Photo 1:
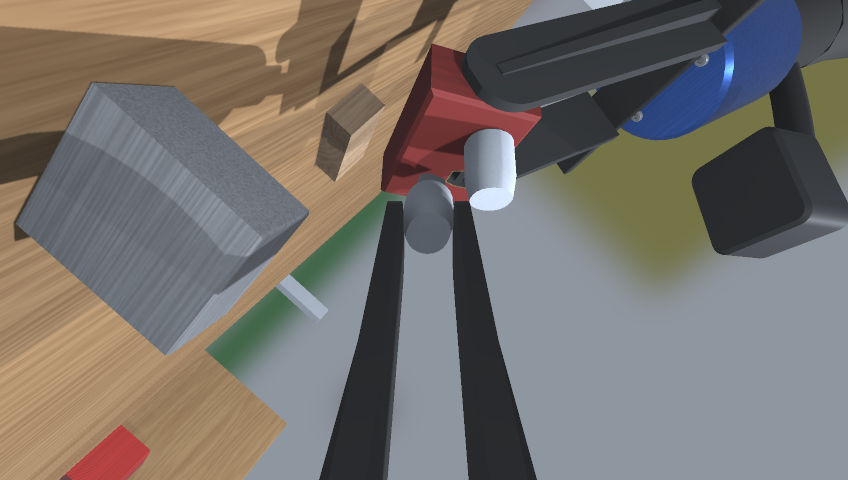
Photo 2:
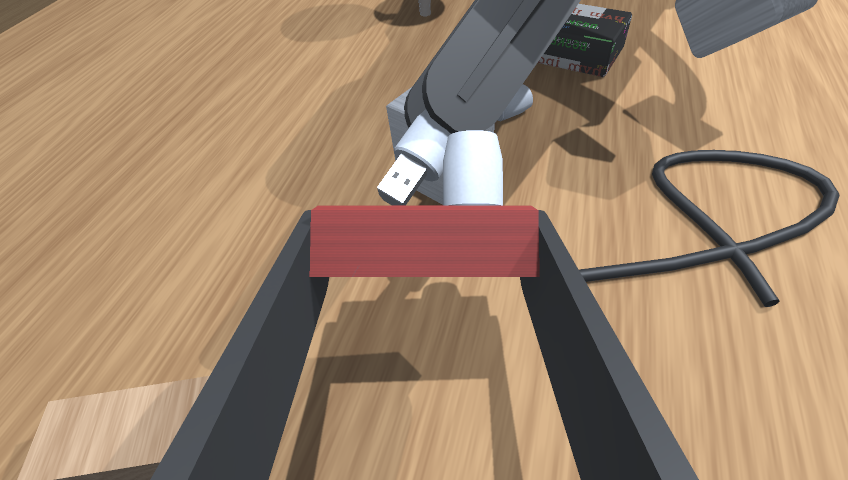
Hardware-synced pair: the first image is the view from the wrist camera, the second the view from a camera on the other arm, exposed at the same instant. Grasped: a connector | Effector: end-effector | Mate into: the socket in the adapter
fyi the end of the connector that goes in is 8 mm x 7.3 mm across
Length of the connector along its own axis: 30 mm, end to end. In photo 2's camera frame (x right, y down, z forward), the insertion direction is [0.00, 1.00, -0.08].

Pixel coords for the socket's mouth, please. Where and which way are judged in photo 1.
[461, 178]

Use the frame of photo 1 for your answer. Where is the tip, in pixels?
[428, 185]

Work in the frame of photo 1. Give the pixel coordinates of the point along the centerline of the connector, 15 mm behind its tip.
[428, 207]

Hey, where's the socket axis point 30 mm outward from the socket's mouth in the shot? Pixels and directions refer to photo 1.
[462, 267]

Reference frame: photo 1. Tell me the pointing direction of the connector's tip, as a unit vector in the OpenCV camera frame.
[0.01, -0.50, 0.87]

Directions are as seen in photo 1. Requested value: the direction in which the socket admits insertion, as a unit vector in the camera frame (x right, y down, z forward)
[0.03, -0.90, 0.43]

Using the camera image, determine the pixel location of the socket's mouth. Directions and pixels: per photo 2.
[392, 210]

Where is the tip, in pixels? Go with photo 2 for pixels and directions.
[390, 200]

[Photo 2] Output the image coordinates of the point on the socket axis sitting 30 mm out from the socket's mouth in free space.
[393, 89]

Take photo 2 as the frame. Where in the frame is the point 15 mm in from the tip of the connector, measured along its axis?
[420, 157]

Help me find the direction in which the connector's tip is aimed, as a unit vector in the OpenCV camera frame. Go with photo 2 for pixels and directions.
[-0.54, 0.81, -0.24]

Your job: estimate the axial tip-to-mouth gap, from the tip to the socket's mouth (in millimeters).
3.9

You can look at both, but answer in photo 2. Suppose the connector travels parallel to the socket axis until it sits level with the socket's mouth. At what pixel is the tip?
[390, 215]

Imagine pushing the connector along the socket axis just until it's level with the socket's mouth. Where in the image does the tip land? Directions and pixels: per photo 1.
[428, 174]

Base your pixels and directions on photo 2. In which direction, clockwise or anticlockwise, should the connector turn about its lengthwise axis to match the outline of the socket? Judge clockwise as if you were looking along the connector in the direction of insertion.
anticlockwise

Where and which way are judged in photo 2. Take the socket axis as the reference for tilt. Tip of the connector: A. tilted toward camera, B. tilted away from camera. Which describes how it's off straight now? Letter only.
A

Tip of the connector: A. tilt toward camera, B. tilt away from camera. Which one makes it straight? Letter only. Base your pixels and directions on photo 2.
B

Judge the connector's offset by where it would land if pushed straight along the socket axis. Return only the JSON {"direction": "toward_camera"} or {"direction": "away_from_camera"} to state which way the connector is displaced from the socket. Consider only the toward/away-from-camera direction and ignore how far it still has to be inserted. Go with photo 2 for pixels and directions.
{"direction": "away_from_camera"}

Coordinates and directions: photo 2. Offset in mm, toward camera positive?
-10.5 mm
